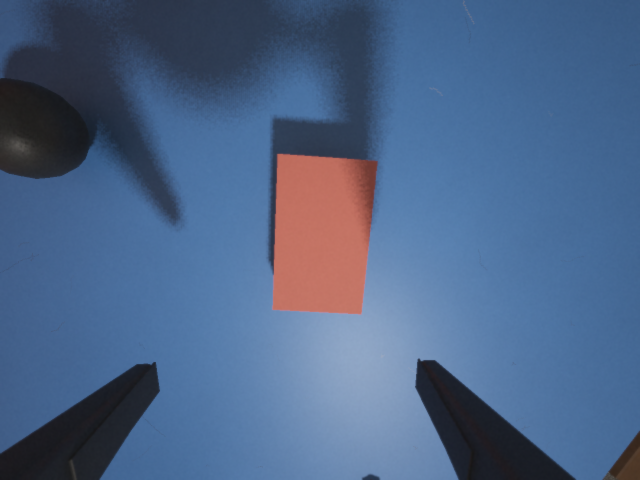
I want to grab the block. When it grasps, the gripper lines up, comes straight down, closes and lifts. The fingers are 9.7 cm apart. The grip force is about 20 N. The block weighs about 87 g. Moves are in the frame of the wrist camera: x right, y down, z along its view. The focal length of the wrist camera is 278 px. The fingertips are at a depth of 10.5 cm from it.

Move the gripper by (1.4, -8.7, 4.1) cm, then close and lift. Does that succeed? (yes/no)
yes

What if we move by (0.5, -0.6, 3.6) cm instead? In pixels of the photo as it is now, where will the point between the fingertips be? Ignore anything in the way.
(305, 328)

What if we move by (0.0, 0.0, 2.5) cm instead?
(294, 348)

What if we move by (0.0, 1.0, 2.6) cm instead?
(294, 369)

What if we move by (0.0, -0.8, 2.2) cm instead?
(293, 334)

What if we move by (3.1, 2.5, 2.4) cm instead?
(361, 403)

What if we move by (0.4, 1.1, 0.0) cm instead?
(300, 404)

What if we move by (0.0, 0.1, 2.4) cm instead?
(294, 352)

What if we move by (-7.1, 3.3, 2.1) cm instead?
(136, 425)
